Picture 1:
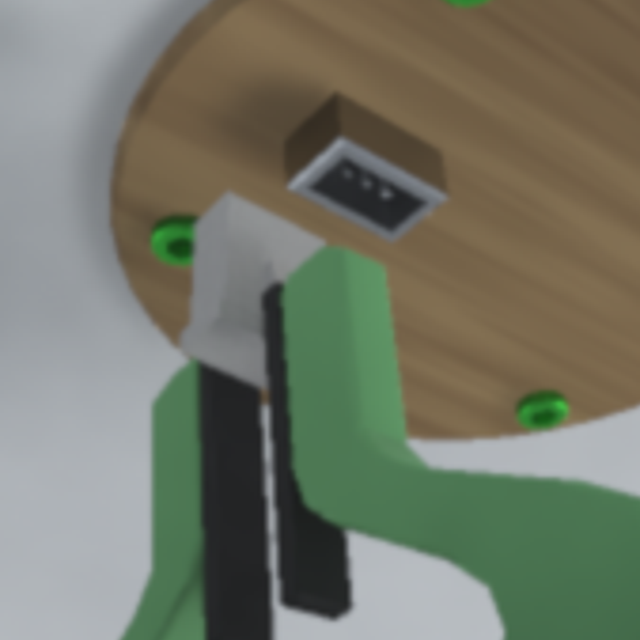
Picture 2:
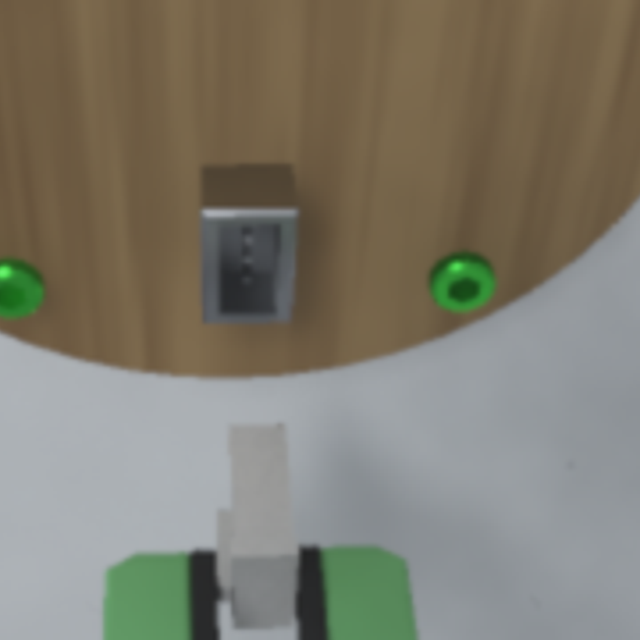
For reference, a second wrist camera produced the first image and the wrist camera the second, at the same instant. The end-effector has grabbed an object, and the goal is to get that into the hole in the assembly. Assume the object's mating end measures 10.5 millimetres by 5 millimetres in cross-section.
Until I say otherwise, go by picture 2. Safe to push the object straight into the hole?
Not yet. Swing the object's tail end 2° toward the viewer, pivoting on its leading end. Move the object 13 mm toward the viewer. Then slide it straight in.
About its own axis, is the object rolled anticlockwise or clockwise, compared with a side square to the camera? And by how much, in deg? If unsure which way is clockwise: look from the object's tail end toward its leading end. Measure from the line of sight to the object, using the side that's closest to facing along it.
2° clockwise
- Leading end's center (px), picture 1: (260, 229)
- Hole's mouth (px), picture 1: (368, 195)
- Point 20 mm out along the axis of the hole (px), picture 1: (385, 360)
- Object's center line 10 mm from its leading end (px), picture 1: (260, 317)
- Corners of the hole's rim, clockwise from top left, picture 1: (306, 188), (343, 155), (428, 202), (391, 232)
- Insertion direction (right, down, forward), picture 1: [0.02, -0.72, 0.69]
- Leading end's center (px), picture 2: (257, 458)
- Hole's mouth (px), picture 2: (248, 271)
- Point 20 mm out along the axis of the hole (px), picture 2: (259, 438)
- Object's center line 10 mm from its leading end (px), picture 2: (261, 548)
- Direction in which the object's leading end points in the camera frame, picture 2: [0.00, -0.78, 0.63]
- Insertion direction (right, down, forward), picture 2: [-0.01, -0.75, 0.66]
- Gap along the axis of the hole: 11 mm
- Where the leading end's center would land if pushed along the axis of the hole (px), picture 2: (251, 371)
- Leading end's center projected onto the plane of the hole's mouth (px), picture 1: (257, 142)
